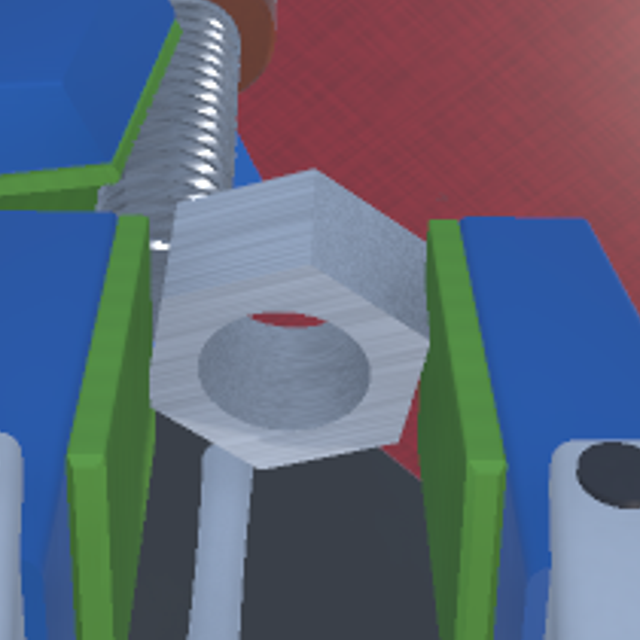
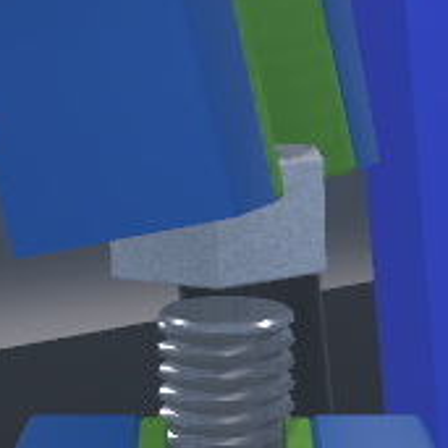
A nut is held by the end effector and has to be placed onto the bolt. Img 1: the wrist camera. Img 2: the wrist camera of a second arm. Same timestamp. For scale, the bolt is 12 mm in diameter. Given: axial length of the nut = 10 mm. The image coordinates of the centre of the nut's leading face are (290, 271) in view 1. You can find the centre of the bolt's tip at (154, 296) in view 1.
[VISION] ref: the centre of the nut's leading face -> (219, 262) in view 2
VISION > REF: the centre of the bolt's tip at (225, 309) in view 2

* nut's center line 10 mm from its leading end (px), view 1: (284, 371)

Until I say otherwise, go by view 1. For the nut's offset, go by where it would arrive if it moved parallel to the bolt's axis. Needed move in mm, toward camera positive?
-5.6 mm

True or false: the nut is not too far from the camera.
True
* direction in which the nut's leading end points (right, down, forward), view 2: [0.03, 0.98, 0.17]
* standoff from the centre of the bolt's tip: 1.8 mm
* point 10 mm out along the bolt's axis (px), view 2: (225, 192)
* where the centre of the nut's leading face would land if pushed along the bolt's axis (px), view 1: (290, 254)
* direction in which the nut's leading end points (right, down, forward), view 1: [0.06, -0.55, 0.84]
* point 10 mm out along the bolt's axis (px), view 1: (143, 395)
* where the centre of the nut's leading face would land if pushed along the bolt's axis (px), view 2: (219, 281)

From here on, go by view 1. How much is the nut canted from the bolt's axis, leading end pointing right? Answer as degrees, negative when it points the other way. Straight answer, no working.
2

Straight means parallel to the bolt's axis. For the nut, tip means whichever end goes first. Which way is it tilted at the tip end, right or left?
right

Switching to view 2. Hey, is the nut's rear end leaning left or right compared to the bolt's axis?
left

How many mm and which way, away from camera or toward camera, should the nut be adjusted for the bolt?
12.0 mm toward the camera.

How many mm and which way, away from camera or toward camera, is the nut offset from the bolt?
12.0 mm away from the camera.
